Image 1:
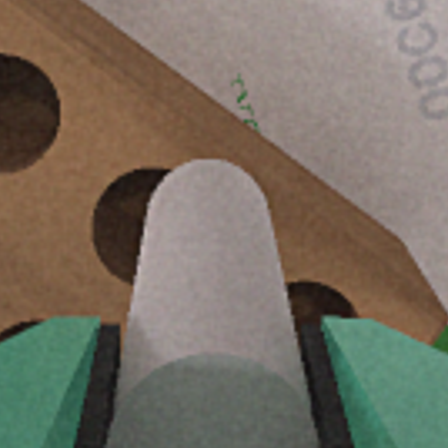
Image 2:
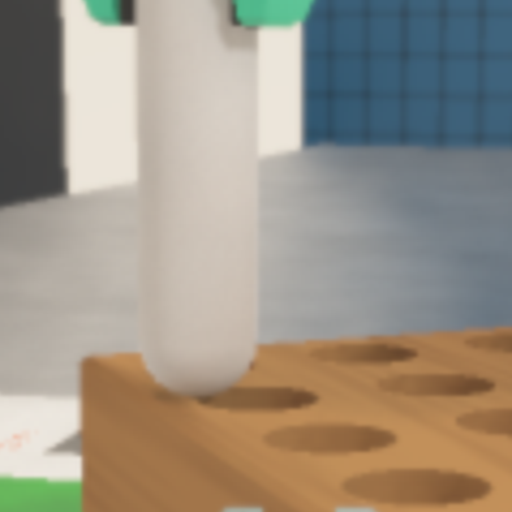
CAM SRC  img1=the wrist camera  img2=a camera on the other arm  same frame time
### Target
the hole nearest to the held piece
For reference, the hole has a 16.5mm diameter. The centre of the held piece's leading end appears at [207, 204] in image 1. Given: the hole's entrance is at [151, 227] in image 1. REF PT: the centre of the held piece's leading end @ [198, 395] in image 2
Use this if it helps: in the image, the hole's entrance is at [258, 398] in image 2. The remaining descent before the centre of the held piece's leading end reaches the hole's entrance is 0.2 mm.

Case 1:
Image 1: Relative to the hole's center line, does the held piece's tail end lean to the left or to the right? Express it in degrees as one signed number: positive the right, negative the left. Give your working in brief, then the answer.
Tip at [207, 204]
50 mm back along its center line: [211, 377]
If it were straight, that would be at [213, 370]
The difference has a component of 1.4 px to the left
At about 11.58 px/mm, that's 1.4 / 11.58 = 0.1 mm
Its tail end leans asin(0.1 / 50) = 0° that way
Final answer: 0

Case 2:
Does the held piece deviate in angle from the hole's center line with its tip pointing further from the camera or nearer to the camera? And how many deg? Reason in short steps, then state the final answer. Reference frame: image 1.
If it were straight, the held piece would be seen about 16° from end-on
It's seen about 17° from end-on
Its tail end leans 17 - 16 = 1° further from the camera, so its tip points nearer to the camera
Final answer: Nearer, 1°

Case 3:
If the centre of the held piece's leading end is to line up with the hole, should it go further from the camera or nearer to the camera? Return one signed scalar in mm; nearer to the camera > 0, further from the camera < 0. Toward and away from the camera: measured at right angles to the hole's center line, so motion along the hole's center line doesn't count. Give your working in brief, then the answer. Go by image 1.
Image 1: tip at [207, 204], hole at [151, 227]
Image 2: tip at [198, 395], hole at [258, 398]
Let g be the gap along the axis, d the offset away from image 1's camera, and s the offset to the right in image 1
s ≈ 7.4 mm
In image 1 it looks -4.1 mm out along the axis: 0.3 g + 0.95 d - 0.08 s = -4.1
In image 2 it looks 0.5 mm out along the axis: 0.98 g + 0.16 d + 0.12 s = 0.5
Solving: g = 0.2 mm, d = -3.8 mm
Final answer: -3.8

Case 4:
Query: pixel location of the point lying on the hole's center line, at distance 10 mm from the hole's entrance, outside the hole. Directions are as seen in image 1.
[148, 252]

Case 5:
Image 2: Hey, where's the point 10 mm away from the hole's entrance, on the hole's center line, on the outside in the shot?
[257, 324]

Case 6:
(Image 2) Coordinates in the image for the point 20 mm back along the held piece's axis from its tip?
[197, 246]

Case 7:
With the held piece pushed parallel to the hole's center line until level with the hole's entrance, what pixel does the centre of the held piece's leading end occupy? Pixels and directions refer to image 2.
[198, 396]

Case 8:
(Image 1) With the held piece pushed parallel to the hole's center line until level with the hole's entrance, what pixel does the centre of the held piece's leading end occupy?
[207, 203]
